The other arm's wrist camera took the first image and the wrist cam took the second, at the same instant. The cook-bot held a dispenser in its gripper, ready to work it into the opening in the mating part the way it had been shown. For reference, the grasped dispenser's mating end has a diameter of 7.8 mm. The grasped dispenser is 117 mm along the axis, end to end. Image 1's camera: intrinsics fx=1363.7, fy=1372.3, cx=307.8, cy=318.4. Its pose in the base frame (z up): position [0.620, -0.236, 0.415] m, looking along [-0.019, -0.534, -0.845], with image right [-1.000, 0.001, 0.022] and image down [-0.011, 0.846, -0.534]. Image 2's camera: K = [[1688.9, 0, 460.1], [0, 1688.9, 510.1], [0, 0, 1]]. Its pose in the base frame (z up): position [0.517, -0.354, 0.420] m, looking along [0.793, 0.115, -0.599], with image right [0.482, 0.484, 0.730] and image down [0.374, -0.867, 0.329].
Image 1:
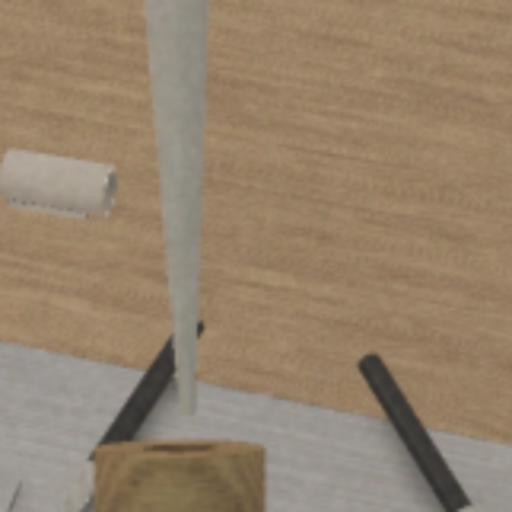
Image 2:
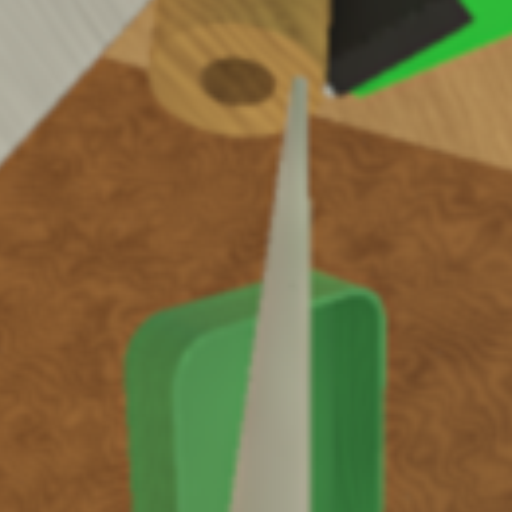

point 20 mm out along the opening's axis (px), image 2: [226, 240]
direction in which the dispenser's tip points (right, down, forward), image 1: [0.03, 1.00, -0.02]
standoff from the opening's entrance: 4 mm
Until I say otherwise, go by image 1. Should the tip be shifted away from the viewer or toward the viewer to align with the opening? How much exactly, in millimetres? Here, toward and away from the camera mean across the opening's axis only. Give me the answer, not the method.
9 mm away
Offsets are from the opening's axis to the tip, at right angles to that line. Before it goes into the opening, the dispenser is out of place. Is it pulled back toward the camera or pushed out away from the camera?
Pulled back
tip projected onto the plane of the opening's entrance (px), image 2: [301, 47]
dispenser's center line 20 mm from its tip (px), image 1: [182, 222]
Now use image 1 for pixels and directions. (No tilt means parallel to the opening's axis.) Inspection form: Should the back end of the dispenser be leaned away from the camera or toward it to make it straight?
The back end should be leaned 2° toward the camera.
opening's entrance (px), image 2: [237, 82]
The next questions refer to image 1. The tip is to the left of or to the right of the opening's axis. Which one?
right
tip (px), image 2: [299, 81]
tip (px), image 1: [187, 415]
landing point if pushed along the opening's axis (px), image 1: [187, 457]
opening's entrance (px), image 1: [180, 447]
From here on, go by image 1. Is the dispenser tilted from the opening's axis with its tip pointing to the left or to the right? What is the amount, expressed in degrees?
1° right
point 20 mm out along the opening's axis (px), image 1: [180, 266]
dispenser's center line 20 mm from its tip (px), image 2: [288, 250]
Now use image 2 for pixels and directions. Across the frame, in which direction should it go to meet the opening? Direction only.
left
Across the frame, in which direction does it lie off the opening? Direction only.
right
